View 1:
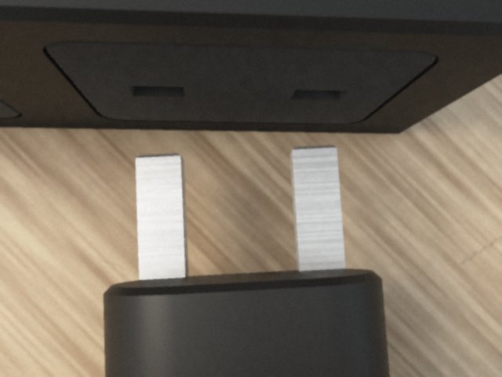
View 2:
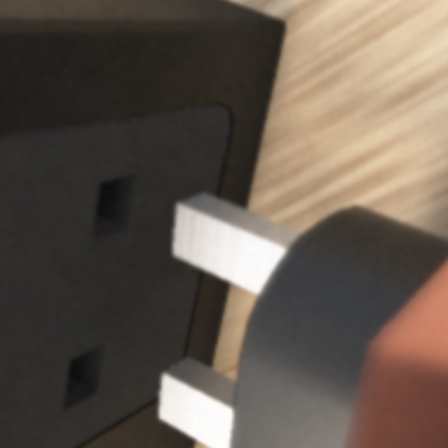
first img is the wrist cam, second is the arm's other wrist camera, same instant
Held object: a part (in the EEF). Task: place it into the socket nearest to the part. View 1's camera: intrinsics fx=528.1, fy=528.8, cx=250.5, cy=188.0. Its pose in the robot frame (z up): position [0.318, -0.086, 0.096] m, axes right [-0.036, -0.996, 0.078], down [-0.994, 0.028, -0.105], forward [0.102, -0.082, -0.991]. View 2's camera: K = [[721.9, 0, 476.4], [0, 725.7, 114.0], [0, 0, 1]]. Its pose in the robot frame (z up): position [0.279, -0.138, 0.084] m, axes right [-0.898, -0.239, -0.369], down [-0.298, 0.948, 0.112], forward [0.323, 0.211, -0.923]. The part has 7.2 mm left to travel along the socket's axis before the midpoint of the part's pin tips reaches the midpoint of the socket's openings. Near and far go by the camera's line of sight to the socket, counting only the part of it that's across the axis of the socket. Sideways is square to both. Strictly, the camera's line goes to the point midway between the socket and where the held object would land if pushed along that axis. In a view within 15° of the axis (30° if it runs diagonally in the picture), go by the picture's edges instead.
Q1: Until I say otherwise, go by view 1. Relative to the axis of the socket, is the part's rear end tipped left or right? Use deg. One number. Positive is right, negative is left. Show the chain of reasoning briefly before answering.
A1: Leading end at (236, 151)
20 mm back along its center line: (243, 292)
If it were straight, that would be at (236, 292)
The difference has a component of 7.7 px right
At about 7.13 px/mm, that's 7.7 / 7.13 = 1.1 mm
Its rear end leans asin(1.1 / 20) = 3° that way, so its leading end points left
=> +3
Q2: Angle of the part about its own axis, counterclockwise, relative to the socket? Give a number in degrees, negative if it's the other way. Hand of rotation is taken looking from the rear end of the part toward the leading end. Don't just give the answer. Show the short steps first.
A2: Across its leading end, its midline runs from (138, 157) to (334, 146)
Matched to the socket, that would run from (137, 155) to (332, 148)
So it's rolled about 4° counterclockwise
=> +4
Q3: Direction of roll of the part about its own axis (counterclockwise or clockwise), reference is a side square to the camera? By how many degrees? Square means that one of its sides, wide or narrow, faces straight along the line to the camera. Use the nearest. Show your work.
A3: Across its leading end, its midline runs from (138, 157) to (334, 146)
Square to the camera, that would run from (138, 156) to (333, 146)
So it's rolled about 1° counterclockwise
=> 1° counterclockwise
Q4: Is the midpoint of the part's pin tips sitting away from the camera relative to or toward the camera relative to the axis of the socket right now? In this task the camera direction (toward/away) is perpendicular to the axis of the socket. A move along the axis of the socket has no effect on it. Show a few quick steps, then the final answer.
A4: View 1: leading end at (236, 151), socket at (239, 93)
View 2: leading end at (178, 306), socket at (98, 294)
Let g be the gap along the axis, d the offset away from view 1's camera, and s the offset to the right in view 1
s ≈ -0.3 mm
In view 1 it looks 8.3 mm out along the axis: 0.96 g + 0.28 d = 8.3
In view 2 it looks -3.1 mm across the axis (down is positive): -0.69 d - 0.73 s = -3.1
Solving: g = 7.2 mm, d = 4.8 mm
=> away
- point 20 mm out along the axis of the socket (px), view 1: (238, 240)
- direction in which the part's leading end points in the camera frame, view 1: [-0.05, -0.99, 0.11]
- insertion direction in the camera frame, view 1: [0.00, -0.99, 0.11]
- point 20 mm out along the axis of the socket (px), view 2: (235, 372)
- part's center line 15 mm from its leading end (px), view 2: (280, 356)
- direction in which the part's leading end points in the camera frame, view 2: [-0.90, -0.28, 0.33]
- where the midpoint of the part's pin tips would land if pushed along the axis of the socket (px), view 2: (132, 281)
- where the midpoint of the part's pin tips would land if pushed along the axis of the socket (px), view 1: (236, 102)
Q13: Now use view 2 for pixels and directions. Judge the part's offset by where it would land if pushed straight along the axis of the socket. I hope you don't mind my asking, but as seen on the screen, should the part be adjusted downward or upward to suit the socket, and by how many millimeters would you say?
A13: Downward, 3.0 mm
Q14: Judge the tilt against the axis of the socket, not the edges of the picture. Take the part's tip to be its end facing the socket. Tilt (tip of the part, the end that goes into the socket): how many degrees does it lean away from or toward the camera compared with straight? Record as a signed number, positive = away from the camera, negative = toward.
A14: 2°
